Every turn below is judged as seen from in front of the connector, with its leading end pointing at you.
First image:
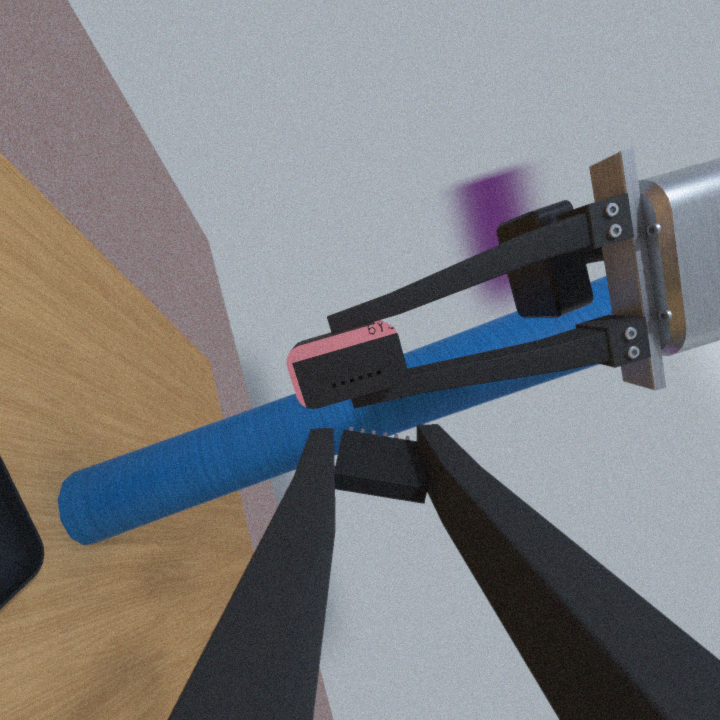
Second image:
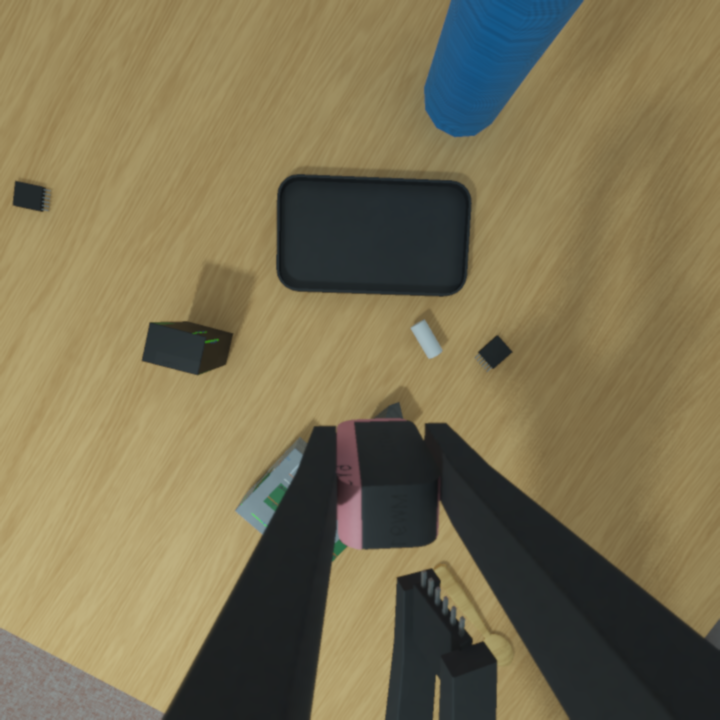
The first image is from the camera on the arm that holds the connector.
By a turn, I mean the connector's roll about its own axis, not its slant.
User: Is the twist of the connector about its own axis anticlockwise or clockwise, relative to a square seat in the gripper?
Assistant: anticlockwise

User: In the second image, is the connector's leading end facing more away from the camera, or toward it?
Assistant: toward
